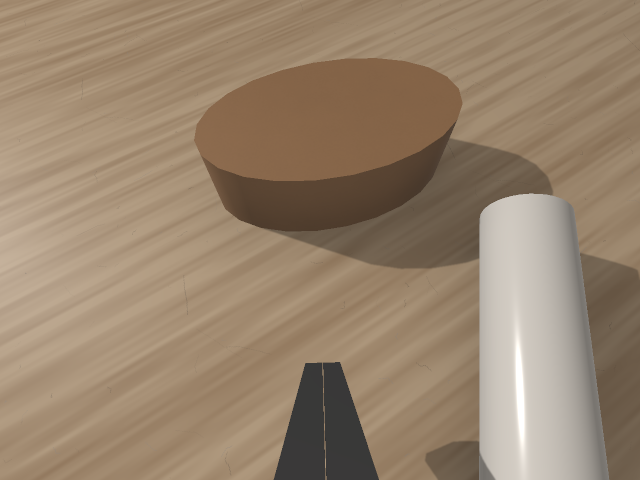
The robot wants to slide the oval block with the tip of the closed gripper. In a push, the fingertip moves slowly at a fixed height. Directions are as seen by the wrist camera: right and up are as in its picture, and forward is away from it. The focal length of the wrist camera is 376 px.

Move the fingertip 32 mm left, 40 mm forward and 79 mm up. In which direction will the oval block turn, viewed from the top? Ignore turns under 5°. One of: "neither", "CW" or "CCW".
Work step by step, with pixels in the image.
The push goes from (323, 379) to (245, 152).
In the image, it goes mostly up.
The center of mass is at (330, 146). Projected to the push's height, it's at (331, 121).
The push's line passes left of the center of mass.
Pushing up, left of the center of mass, turns it clockwise.
Answer: CW

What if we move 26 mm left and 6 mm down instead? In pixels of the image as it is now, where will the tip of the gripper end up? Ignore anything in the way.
(238, 397)

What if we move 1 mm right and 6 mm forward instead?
(325, 371)

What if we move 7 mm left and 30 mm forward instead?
(304, 350)

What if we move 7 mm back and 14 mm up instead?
(323, 338)

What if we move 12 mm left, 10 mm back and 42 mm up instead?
(280, 241)

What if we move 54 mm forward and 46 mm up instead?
(322, 232)
